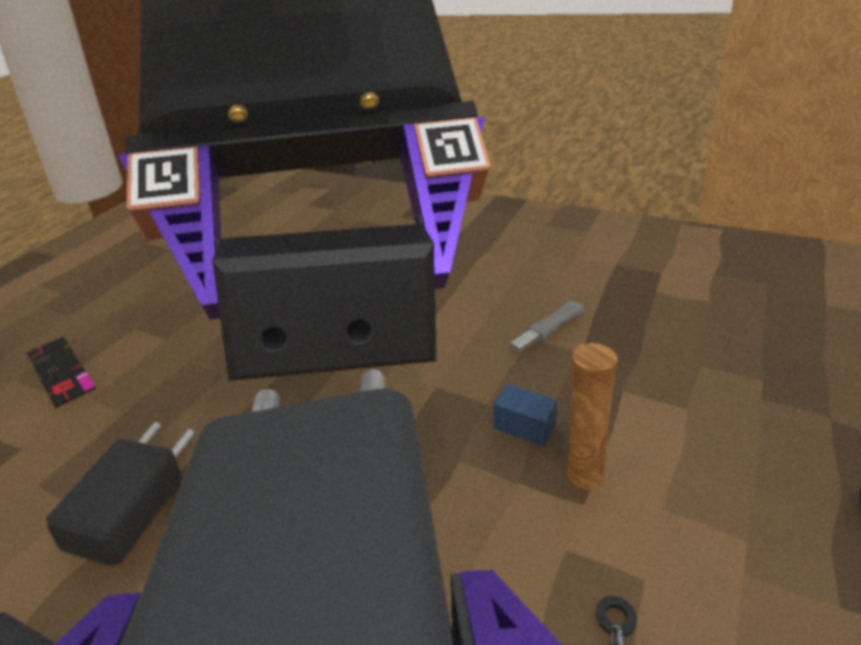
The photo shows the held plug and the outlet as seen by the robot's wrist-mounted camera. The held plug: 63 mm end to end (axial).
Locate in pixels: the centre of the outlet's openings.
(316, 335)
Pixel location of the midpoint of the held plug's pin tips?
(320, 388)
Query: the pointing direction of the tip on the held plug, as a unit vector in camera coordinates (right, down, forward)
[-0.05, -0.33, 0.94]
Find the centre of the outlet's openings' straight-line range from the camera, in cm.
14.3 cm
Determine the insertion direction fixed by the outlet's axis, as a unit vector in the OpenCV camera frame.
[-0.11, -0.30, 0.95]
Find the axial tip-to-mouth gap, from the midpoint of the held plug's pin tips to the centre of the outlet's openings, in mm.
28.6 mm
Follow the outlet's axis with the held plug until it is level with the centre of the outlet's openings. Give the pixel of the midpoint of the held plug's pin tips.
(318, 322)
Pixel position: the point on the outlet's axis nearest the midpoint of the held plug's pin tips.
(318, 404)
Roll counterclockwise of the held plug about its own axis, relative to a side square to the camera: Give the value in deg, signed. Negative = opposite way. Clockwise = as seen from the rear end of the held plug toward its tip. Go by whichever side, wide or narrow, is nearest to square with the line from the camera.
16.1
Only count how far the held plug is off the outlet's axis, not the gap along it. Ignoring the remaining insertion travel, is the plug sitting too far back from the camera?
No.
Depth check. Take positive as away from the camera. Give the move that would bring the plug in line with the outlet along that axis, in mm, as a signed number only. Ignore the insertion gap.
+3.2
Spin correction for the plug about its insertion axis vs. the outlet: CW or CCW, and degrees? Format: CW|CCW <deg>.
CW 7.8
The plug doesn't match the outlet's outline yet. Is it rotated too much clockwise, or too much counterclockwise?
It's rotated too much counterclockwise.
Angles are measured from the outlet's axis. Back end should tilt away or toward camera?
toward
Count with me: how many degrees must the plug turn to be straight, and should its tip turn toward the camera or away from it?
2.0 degrees, away from the camera.
